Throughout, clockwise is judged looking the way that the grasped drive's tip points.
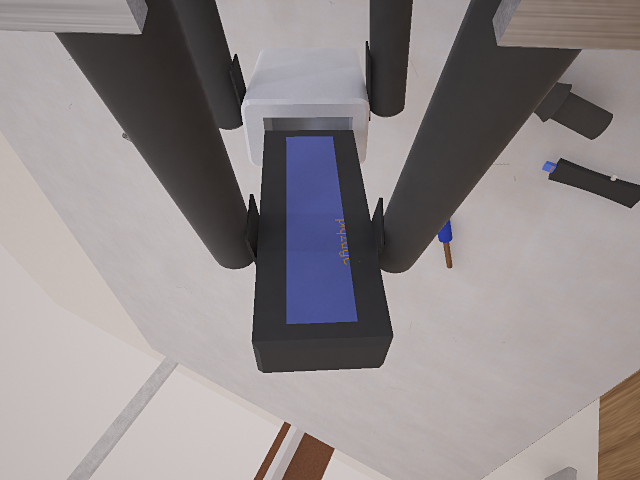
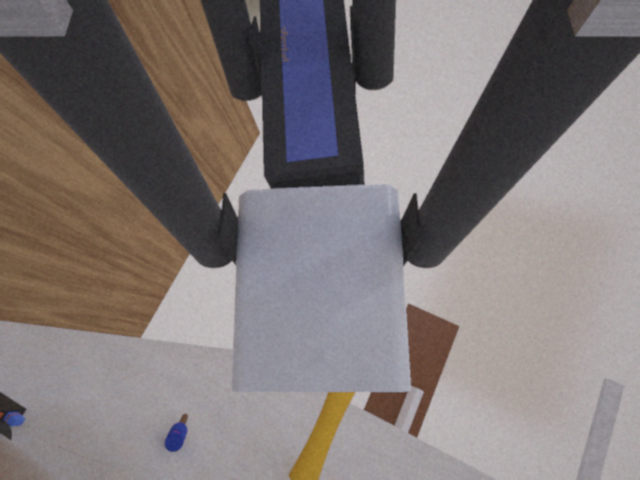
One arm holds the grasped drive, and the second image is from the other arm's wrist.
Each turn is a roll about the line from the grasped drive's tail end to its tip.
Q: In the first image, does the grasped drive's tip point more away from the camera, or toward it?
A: Away
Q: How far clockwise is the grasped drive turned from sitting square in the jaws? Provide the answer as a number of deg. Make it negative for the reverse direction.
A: 0.2
